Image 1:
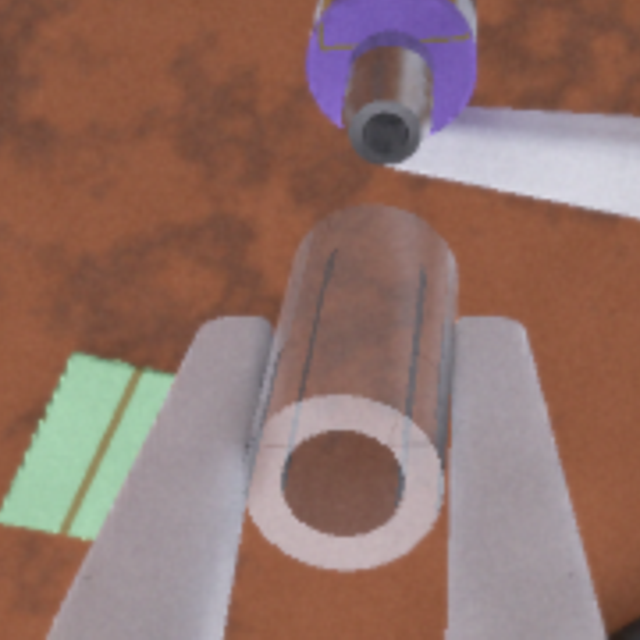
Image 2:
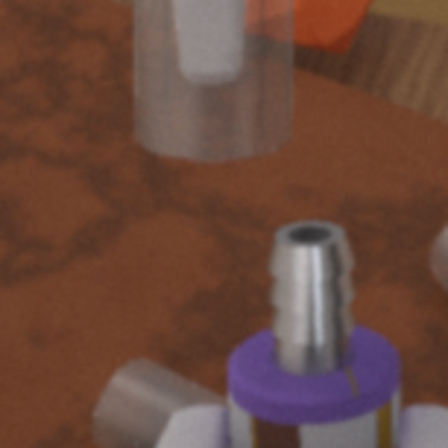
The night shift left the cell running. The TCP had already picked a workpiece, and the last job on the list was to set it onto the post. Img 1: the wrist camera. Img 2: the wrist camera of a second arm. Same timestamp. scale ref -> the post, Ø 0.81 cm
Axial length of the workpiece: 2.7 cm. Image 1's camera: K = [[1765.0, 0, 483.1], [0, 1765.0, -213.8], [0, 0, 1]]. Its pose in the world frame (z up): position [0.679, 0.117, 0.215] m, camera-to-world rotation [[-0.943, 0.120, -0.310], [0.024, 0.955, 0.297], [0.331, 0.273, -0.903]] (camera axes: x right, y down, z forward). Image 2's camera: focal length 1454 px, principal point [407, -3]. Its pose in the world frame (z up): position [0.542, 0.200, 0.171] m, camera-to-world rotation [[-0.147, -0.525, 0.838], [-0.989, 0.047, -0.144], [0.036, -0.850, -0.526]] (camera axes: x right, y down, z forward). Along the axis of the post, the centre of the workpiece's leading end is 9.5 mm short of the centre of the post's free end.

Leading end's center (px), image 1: [375, 278]
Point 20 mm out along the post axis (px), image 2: [303, 23]
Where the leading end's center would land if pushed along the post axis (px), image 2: [218, 237]
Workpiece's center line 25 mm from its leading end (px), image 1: [345, 468]
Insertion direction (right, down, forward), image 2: [0.01, 0.97, 0.22]
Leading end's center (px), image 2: [214, 139]
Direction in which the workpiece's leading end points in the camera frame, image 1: [0.02, -0.26, 0.97]
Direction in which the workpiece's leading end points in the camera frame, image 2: [-0.02, 0.98, 0.19]
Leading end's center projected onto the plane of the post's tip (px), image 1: [380, 217]
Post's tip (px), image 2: [309, 234]
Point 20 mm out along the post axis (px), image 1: [372, 261]
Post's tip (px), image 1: [385, 133]
